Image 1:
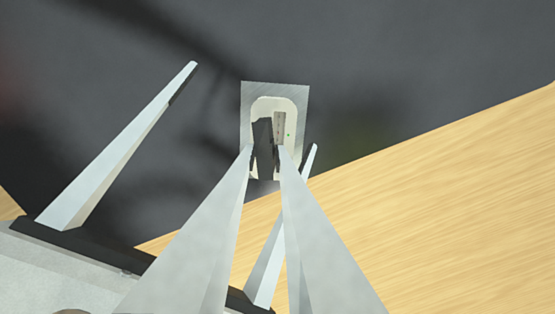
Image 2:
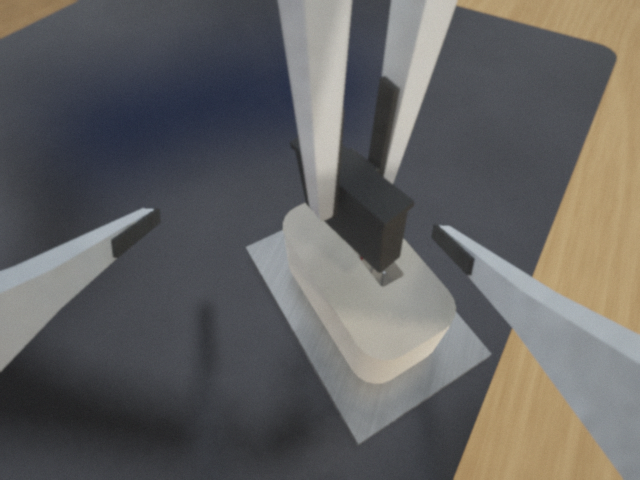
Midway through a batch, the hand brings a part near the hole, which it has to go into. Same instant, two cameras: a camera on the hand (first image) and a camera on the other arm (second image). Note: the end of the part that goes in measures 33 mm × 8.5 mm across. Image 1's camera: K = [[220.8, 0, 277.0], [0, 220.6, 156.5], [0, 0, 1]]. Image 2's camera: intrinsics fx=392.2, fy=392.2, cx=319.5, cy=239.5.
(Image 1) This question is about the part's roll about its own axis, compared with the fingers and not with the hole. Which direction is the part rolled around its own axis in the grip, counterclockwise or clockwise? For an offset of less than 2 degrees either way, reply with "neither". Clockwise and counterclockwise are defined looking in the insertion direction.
counterclockwise
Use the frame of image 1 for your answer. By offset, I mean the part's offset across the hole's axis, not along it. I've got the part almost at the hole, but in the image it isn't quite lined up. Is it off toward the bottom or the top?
bottom
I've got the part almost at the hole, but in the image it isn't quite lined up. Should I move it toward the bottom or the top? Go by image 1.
top
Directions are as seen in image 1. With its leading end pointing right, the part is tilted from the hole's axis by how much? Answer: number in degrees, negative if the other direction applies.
5
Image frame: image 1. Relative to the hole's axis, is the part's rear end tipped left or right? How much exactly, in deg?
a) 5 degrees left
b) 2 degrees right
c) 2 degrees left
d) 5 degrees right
a
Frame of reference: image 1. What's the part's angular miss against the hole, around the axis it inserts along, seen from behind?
9 degrees counterclockwise
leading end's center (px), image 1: (267, 141)
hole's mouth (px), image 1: (278, 134)
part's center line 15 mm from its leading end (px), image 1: (265, 147)
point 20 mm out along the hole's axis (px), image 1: (279, 141)
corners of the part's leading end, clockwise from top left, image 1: (258, 117), (271, 116), (276, 164), (264, 164)
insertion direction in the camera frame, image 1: [-0.02, -0.31, 0.95]
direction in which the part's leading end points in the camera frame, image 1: [0.07, -0.31, 0.95]
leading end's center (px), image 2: (350, 228)
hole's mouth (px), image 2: (363, 243)
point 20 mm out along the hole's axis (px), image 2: (369, 205)
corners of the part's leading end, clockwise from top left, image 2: (304, 203), (325, 188), (401, 256), (379, 274)
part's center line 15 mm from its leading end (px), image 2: (349, 196)
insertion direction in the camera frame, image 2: [0.01, 0.57, 0.82]
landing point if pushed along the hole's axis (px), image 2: (347, 257)
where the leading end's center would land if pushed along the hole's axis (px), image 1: (268, 136)
